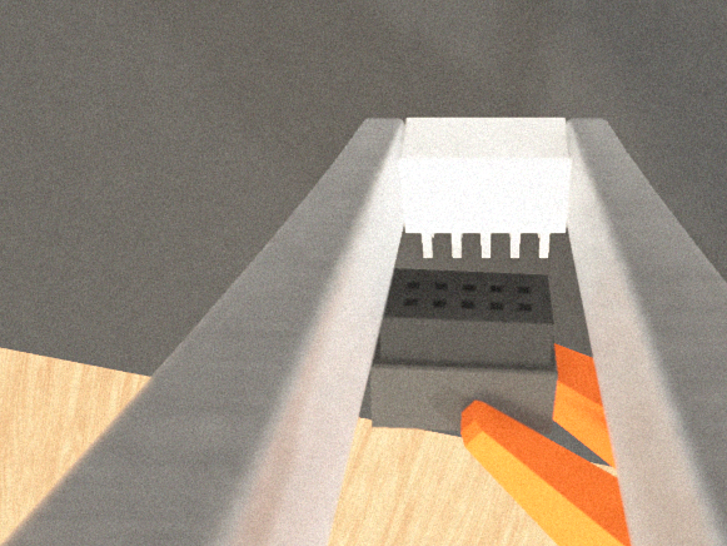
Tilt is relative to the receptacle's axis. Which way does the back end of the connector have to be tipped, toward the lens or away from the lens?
Away from the lens
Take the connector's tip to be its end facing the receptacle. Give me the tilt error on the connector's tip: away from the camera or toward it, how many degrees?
Away from the camera, 13°
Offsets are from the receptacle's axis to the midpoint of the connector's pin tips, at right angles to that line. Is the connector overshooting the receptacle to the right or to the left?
right
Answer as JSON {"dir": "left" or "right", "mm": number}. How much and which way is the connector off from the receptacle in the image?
{"dir": "right", "mm": 2.6}
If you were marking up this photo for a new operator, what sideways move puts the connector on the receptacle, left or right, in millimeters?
Left, 2.6 mm
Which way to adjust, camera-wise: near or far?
Near.
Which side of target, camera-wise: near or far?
Far.
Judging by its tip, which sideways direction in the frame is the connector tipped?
Right
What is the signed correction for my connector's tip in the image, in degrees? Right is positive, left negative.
-3°
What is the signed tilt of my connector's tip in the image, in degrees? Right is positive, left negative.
3°
